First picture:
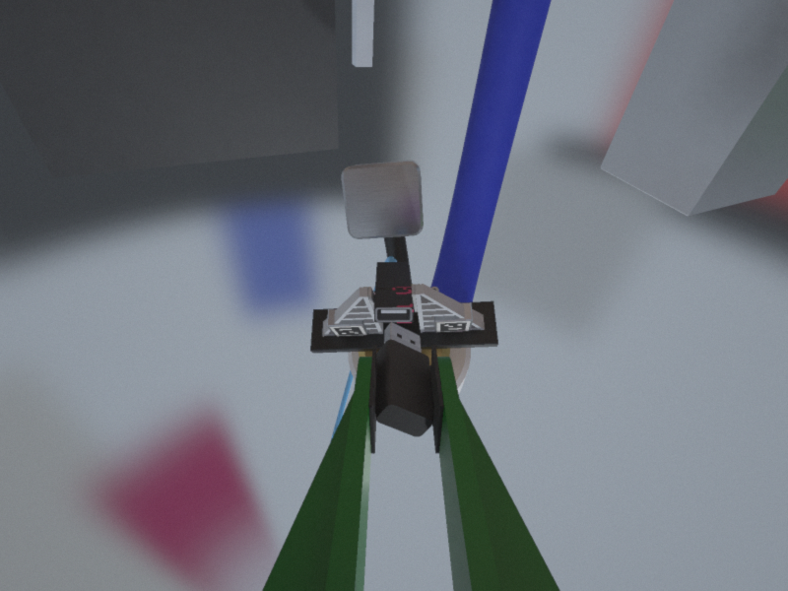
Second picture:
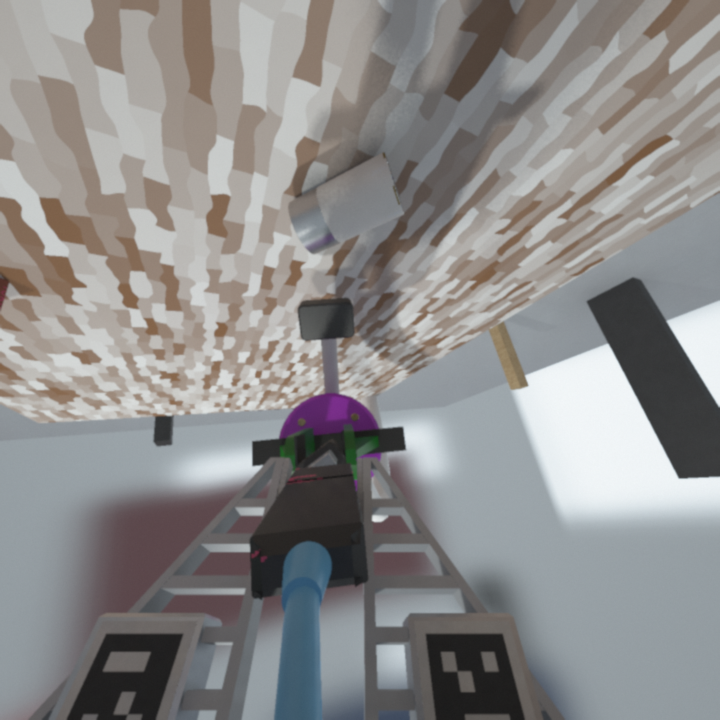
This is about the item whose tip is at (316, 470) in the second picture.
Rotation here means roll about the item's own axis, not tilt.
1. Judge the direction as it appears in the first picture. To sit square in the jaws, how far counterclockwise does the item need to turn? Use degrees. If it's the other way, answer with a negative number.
+31.1
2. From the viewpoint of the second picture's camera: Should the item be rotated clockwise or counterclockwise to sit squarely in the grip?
Clockwise
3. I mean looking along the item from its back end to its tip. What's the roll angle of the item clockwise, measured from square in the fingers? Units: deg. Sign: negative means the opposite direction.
+31.1
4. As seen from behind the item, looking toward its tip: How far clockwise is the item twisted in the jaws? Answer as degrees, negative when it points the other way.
+31.1
